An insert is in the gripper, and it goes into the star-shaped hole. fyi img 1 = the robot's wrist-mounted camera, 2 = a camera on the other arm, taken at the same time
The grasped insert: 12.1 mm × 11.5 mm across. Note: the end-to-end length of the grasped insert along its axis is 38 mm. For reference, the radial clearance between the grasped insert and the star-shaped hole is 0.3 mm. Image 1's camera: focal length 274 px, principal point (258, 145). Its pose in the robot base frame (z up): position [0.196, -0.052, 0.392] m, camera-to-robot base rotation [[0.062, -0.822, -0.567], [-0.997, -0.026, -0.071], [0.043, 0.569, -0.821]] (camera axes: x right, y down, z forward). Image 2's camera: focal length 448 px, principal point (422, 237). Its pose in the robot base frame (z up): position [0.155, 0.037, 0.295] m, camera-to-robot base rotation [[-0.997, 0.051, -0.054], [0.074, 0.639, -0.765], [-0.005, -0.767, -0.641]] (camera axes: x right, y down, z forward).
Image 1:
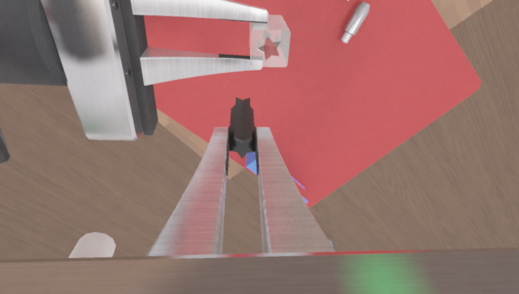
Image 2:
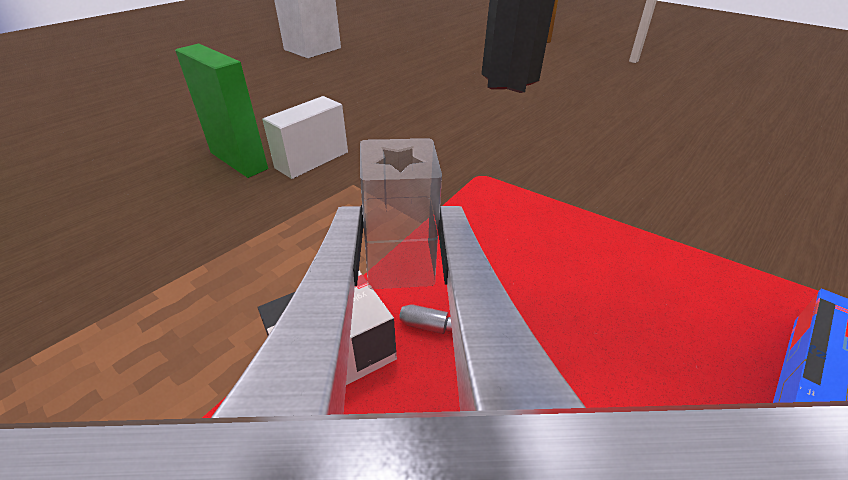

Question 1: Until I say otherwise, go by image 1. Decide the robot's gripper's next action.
Turn the insert 15.2° clockwise, as seen from its back end. Shift the insert 18.2 mm right and 19.5 mm towards the camera. Then push it straight in.
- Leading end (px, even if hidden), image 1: (242, 105)
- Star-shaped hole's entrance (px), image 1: (270, 49)
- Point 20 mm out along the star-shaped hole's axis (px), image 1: (273, 61)
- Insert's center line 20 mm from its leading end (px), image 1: (242, 125)
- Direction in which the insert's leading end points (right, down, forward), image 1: [-0.05, -0.60, 0.80]
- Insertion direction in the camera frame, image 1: [-0.05, -0.60, 0.80]
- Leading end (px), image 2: (508, 84)
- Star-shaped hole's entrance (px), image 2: (399, 157)
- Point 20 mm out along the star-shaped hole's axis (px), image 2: (398, 82)
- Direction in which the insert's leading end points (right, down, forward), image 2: [-0.03, 0.77, 0.63]
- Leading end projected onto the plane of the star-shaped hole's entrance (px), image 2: (492, 187)
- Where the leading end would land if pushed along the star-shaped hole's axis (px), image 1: (242, 85)
